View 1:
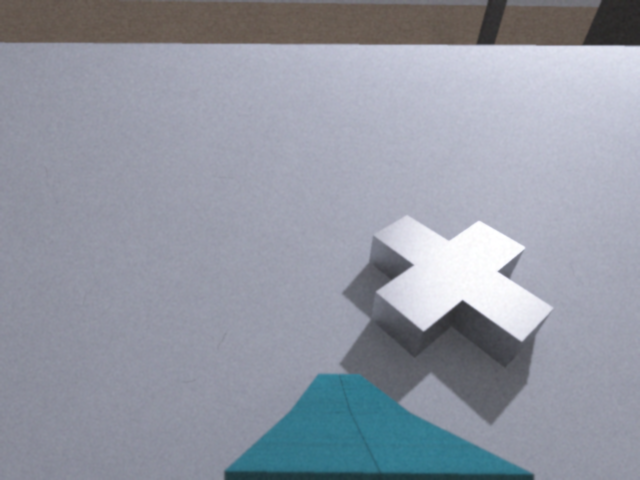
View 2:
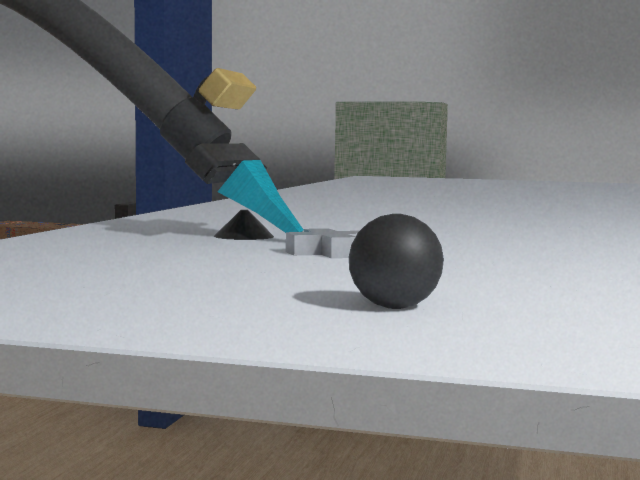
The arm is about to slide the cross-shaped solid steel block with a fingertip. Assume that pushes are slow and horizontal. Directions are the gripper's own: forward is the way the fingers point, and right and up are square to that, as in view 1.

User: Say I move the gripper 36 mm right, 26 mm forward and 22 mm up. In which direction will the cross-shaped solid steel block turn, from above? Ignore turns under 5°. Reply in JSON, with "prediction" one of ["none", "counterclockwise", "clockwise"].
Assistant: {"prediction": "none"}

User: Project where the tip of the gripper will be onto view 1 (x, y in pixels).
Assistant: [420, 311]

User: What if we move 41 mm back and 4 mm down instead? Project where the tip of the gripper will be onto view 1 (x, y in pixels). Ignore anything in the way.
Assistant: [348, 464]

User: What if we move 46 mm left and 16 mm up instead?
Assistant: [208, 339]

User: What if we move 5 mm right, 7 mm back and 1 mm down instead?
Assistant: [355, 396]

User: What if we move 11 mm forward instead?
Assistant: [336, 374]

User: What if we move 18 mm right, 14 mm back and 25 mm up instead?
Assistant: [397, 323]
